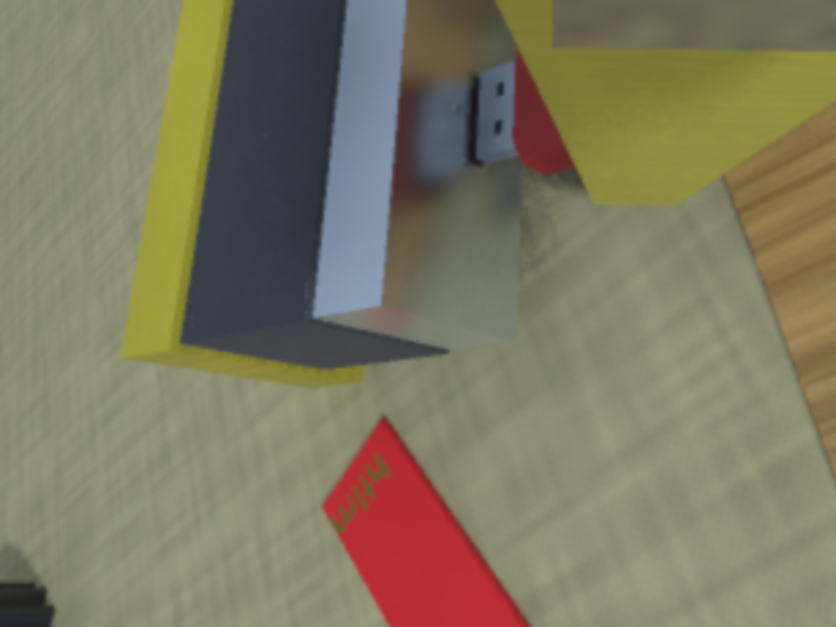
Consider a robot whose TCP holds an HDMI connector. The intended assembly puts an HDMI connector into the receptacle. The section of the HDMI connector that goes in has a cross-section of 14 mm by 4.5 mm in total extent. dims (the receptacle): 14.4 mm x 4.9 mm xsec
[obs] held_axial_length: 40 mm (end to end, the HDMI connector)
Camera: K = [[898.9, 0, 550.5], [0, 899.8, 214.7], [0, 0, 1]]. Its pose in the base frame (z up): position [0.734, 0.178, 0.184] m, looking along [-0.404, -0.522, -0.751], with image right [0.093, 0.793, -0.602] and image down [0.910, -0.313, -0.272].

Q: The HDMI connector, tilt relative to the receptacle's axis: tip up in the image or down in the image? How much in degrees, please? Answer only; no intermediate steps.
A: 0 degrees

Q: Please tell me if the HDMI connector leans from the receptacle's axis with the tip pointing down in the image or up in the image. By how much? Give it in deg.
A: 0 degrees
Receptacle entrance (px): [480, 122]

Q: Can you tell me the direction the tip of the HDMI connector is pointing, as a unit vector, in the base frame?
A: [-0.15, -0.99, 0.00]
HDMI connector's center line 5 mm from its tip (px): [512, 112]
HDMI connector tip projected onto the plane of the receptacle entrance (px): [480, 122]
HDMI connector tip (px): [487, 120]
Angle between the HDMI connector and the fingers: 53 degrees
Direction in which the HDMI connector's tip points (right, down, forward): [-0.80, 0.18, 0.58]

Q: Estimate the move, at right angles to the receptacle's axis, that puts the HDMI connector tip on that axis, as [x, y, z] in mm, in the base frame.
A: [0.0, 0.0, -0.1]
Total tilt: 0 degrees
